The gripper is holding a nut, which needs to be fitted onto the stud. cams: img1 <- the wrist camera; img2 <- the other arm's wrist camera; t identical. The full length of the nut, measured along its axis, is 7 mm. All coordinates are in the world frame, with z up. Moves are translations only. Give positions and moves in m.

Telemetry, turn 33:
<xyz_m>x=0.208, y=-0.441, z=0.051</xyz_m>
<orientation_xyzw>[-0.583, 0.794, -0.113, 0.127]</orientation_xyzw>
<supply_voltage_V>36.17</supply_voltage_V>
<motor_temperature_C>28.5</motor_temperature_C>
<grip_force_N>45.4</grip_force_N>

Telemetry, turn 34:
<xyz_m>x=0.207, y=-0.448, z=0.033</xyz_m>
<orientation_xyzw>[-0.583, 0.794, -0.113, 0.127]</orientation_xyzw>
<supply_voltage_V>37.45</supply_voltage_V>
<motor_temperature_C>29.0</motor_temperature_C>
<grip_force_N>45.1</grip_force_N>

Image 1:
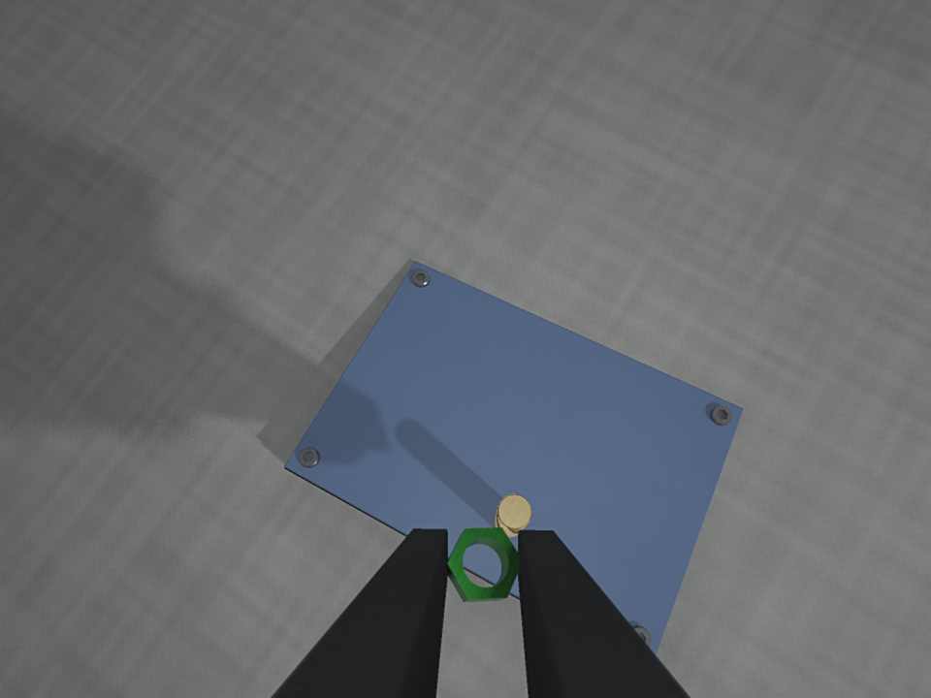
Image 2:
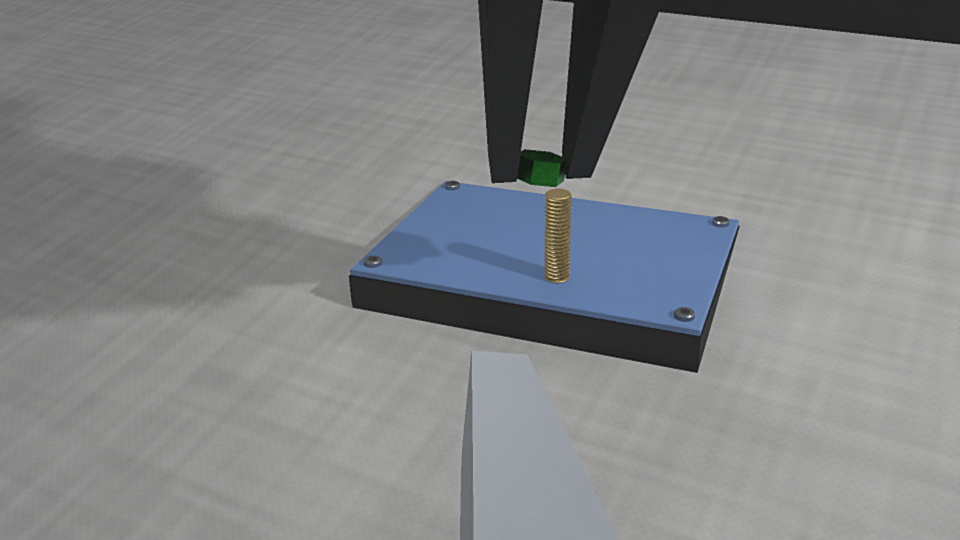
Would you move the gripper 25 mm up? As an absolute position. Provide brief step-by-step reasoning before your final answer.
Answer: Now at x=0.207, y=-0.448, z=0.033
Move by x=0.000, y=0.000, z=0.025
x: 0.207 + 0.000 = 0.207
y: -0.448 + 0.000 = -0.448
z: 0.033 + 0.025 = 0.058
=> x=0.207, y=-0.448, z=0.058
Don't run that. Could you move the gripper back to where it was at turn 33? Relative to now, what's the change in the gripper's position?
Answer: x=0.001, y=0.007, z=0.018
